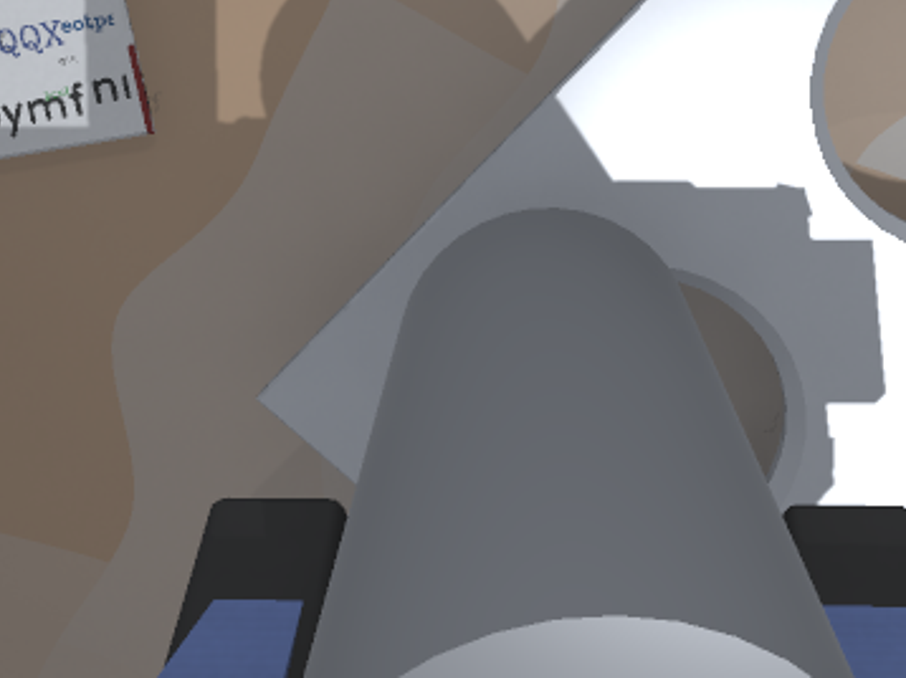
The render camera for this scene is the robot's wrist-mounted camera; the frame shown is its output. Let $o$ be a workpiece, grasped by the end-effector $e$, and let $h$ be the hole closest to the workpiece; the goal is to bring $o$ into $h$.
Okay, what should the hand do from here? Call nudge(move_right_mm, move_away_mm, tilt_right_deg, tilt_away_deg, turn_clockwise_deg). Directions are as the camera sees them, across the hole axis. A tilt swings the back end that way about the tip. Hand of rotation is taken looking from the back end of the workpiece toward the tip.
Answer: nudge(9.6, 13.4, -3, -2, 0)
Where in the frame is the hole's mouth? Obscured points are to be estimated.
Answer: [638, 428]
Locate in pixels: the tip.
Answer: [547, 349]
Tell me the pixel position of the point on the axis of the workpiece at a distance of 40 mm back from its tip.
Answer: [566, 601]
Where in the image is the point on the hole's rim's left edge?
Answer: [487, 440]
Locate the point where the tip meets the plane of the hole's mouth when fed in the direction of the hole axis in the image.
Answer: [547, 325]
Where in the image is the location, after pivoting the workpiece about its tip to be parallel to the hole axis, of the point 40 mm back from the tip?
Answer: [539, 587]
